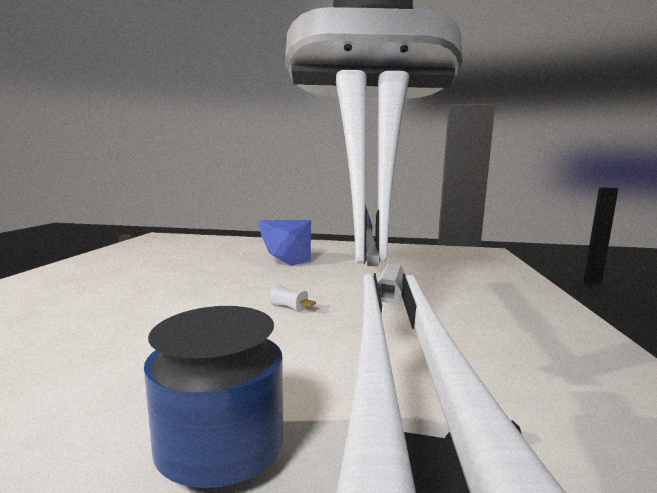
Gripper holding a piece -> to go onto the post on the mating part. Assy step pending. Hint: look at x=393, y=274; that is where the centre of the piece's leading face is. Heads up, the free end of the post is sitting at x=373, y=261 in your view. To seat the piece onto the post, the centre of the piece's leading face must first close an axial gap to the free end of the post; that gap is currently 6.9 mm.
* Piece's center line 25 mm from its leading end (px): x=387, y=290
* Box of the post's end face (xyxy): [367, 255, 379, 266]
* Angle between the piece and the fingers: 16°
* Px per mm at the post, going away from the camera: 1.7
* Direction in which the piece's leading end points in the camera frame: [0.27, -0.24, 0.93]
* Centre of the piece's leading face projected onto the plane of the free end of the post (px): x=391, y=269
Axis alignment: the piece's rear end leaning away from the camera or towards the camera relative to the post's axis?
Towards
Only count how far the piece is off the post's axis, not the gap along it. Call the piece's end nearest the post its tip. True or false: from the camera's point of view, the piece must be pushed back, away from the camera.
False
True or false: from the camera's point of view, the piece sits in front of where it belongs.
False
